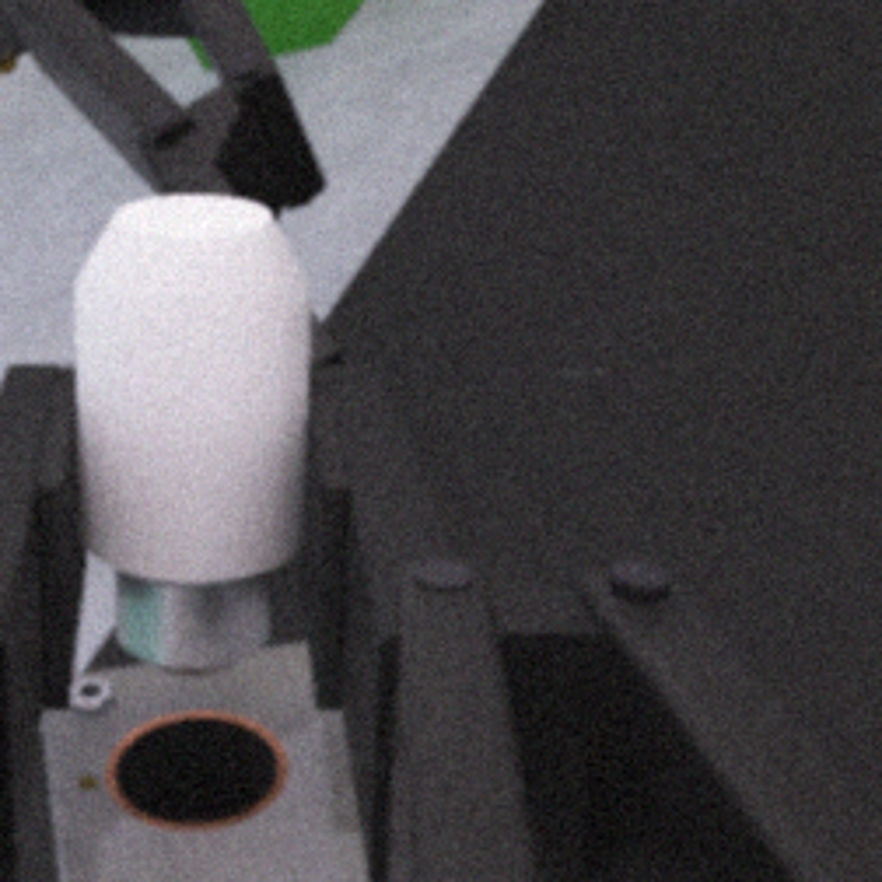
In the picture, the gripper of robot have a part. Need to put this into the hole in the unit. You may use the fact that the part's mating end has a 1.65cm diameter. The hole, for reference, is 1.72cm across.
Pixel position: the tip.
(192, 648)

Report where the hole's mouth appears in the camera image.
(196, 768)

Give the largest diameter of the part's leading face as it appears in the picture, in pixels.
107

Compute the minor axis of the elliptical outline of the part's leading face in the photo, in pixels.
53

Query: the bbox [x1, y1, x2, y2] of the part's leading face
[139, 623, 246, 676]

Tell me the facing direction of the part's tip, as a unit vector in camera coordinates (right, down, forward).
[0.00, 0.93, 0.36]

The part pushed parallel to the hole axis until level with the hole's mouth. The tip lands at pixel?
(196, 706)

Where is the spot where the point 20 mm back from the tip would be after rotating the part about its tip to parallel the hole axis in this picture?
(182, 489)

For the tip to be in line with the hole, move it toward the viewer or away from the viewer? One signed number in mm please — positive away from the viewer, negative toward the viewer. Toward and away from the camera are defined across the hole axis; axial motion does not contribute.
-10.5

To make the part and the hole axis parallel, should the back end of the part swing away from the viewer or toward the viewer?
toward

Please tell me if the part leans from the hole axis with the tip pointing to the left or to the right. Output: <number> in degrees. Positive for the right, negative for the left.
-3

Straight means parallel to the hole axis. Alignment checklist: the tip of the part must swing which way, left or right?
right
